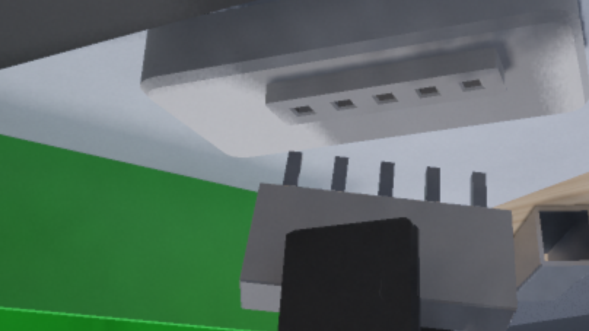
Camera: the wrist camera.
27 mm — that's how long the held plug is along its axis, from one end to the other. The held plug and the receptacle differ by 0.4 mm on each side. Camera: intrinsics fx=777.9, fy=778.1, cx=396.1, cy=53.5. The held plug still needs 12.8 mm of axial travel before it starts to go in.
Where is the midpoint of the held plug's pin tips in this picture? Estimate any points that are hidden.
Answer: (387, 165)

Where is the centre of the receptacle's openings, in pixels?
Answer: (385, 98)

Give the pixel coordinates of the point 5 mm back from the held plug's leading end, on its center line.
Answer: (385, 189)

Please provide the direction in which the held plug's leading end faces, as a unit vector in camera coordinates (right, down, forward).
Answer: [0.05, -0.71, 0.70]

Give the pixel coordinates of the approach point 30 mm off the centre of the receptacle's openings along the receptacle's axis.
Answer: (390, 265)

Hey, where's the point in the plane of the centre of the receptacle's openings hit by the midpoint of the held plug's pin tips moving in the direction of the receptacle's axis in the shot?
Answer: (385, 99)

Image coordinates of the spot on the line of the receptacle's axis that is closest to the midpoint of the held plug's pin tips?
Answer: (387, 165)

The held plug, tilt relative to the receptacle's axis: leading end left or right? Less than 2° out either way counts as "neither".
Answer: right

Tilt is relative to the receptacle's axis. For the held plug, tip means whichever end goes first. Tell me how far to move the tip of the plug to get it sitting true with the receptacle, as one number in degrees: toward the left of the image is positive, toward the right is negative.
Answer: 5°

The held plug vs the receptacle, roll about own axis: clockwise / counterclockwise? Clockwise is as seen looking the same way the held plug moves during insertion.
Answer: clockwise

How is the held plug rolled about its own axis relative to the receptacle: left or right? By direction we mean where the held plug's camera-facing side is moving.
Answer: right

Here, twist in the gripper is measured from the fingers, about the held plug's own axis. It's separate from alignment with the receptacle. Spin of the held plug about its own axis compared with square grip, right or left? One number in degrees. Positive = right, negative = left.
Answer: 23

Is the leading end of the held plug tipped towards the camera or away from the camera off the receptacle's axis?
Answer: away

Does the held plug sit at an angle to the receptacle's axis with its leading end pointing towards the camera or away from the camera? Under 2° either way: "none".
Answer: away
